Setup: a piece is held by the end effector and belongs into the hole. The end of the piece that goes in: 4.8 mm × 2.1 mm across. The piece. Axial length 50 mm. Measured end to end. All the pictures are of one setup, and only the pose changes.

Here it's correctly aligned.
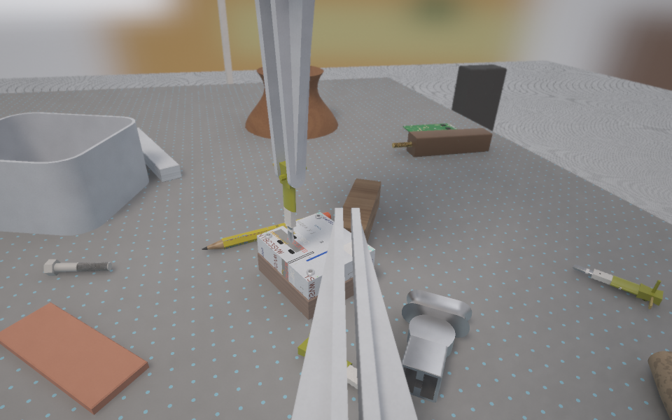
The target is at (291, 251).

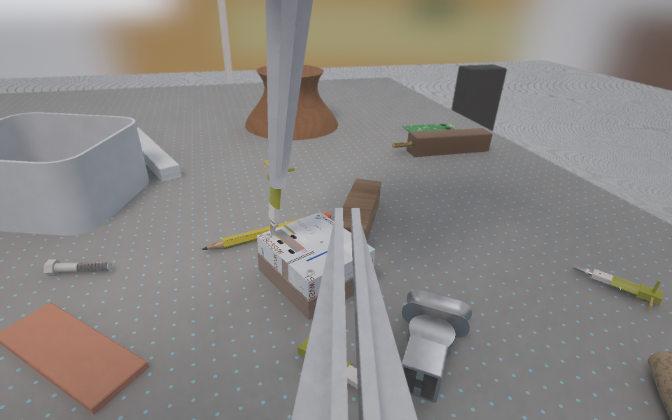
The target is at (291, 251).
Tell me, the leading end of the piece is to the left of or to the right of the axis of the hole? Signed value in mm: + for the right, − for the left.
-11.0

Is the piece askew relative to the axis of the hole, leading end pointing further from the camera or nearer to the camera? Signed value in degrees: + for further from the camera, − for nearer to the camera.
6
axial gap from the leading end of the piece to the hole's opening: 2.4 mm

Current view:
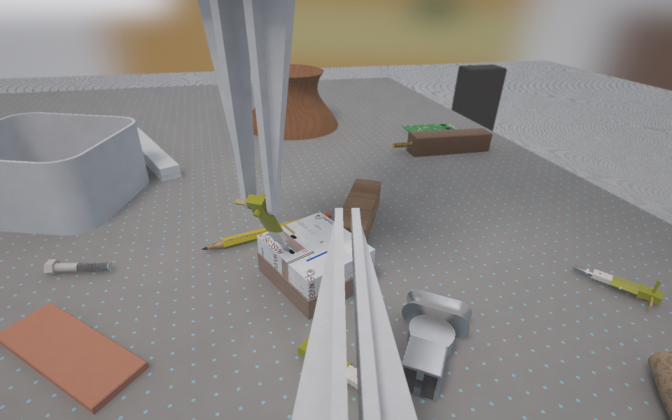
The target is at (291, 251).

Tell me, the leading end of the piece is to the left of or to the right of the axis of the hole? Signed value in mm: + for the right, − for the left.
-2.5

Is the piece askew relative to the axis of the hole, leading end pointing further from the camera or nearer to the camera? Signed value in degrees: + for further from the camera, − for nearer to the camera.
21
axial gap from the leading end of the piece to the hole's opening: 2.3 mm

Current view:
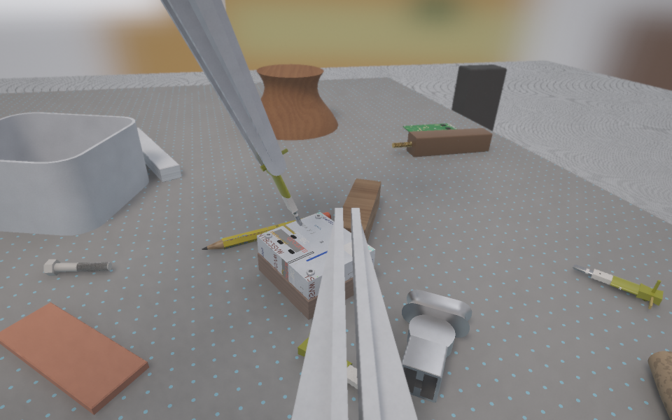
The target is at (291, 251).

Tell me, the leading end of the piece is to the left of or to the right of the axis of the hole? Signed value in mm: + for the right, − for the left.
5.9

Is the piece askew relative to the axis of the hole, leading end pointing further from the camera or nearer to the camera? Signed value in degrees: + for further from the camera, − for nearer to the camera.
6
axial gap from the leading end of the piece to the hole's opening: 19.7 mm

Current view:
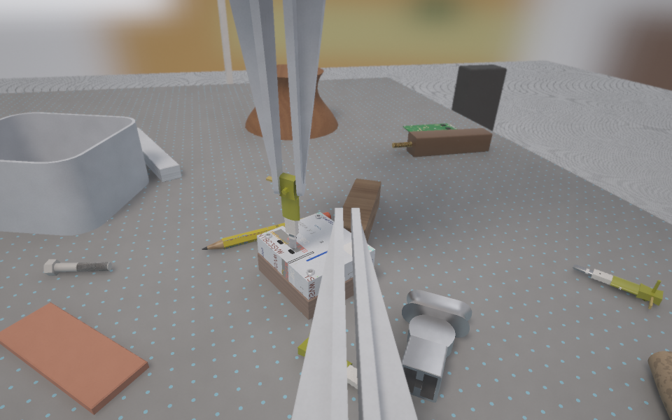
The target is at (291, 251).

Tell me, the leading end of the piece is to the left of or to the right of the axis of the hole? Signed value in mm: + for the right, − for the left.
1.2

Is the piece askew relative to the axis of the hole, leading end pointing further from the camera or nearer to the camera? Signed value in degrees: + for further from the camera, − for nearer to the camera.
6
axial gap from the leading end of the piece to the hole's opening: 2.3 mm

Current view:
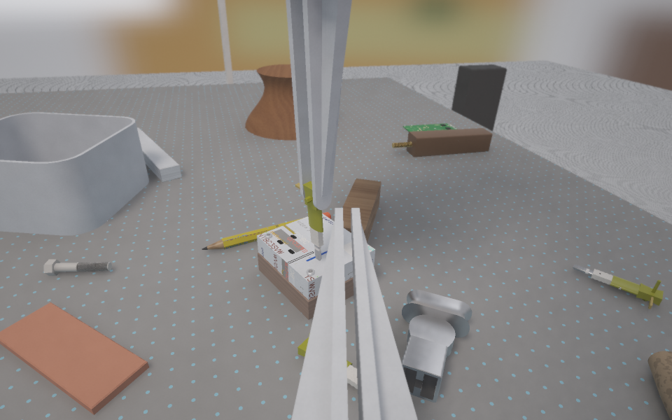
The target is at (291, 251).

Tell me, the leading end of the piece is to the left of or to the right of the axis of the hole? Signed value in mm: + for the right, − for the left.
16.3

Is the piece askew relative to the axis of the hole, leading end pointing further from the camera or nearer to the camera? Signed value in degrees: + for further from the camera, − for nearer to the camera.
3
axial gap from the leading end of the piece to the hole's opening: 0.2 mm

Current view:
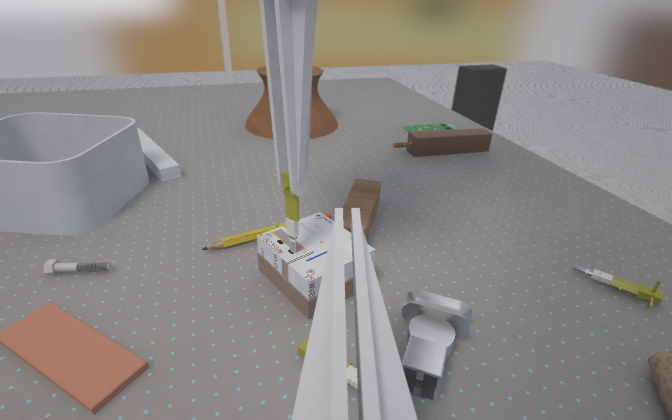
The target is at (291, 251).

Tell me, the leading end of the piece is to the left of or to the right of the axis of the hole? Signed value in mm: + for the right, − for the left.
1.1

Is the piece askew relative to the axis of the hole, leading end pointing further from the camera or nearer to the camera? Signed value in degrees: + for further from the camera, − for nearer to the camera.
-6
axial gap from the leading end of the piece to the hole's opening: 0.3 mm

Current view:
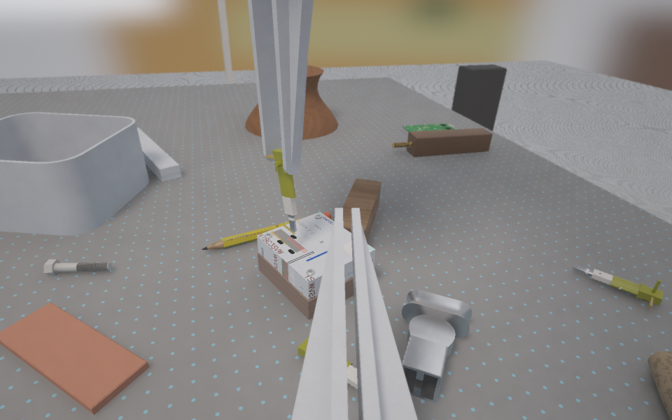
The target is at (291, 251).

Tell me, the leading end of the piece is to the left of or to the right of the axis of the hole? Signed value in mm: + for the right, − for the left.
1.9

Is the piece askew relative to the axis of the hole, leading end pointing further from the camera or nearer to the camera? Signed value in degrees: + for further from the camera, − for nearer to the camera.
-7
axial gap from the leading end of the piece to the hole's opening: 12.3 mm
